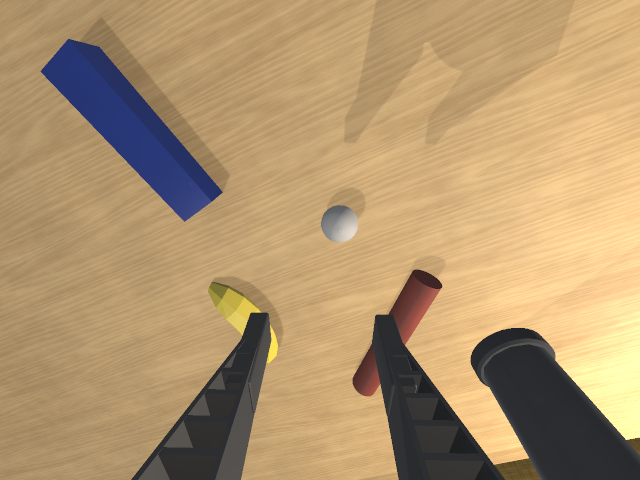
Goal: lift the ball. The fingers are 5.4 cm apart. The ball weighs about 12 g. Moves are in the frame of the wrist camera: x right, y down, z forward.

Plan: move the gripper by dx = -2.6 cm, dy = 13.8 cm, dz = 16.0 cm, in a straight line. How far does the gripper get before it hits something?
All the way

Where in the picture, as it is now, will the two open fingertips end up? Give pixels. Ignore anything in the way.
(272, 405) and (321, 406)

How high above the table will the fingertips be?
6.0 cm

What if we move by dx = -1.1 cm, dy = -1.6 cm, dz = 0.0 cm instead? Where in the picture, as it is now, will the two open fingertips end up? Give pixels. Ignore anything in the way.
(249, 296) and (352, 298)

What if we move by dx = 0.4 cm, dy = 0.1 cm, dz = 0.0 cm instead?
(277, 329) and (380, 330)

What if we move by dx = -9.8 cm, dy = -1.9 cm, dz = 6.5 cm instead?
(157, 275) and (227, 276)

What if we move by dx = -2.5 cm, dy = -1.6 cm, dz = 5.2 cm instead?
(249, 281) and (324, 282)

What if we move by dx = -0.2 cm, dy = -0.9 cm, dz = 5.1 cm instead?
(279, 291) and (355, 293)

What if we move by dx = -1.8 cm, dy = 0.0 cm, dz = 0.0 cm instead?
(237, 327) and (339, 328)

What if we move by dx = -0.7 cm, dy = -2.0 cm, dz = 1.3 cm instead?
(261, 284) and (356, 286)

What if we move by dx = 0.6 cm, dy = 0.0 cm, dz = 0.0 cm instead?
(282, 327) and (385, 328)
